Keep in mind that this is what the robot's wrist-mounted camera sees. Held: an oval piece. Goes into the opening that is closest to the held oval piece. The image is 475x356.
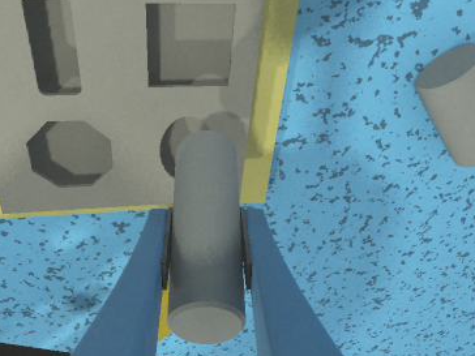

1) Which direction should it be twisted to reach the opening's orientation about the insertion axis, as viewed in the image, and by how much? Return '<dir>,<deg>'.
clockwise,4
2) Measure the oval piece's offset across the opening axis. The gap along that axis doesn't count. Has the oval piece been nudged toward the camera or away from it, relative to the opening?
Toward it
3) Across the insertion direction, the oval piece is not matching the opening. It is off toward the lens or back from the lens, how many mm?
Toward the lens, 14.6 mm.
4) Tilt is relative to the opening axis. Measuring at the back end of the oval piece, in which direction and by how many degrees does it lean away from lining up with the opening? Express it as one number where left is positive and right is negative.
+11°
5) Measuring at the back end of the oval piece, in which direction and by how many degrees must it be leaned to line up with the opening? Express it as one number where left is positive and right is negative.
-11°
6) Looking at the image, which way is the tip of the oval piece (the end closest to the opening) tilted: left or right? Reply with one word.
right
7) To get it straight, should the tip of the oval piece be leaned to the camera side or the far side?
Lean it 13° to the far side.
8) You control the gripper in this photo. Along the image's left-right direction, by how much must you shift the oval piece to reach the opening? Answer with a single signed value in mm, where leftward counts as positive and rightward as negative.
+7.2 mm
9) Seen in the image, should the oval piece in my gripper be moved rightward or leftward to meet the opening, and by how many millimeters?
Leftward, 7.2 mm
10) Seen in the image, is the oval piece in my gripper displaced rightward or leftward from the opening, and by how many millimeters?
Rightward, 7.2 mm
